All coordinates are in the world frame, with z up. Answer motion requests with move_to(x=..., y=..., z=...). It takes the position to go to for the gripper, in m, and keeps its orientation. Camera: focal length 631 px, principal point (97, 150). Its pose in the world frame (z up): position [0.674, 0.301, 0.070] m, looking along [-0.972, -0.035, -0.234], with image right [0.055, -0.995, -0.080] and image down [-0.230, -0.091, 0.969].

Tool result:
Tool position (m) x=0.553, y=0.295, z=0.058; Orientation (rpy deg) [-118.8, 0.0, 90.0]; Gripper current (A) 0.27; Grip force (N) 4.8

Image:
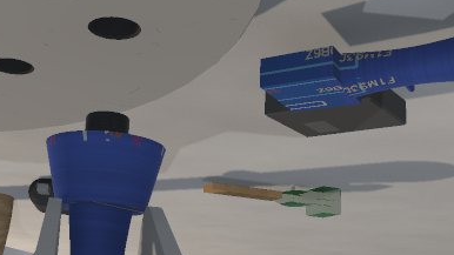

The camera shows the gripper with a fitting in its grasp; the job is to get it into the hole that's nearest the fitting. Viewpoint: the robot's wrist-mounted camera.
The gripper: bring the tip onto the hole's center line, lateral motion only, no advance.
move_to(x=0.554, y=0.295, z=0.058)
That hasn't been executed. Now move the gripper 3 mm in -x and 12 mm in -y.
move_to(x=0.550, y=0.283, z=0.058)
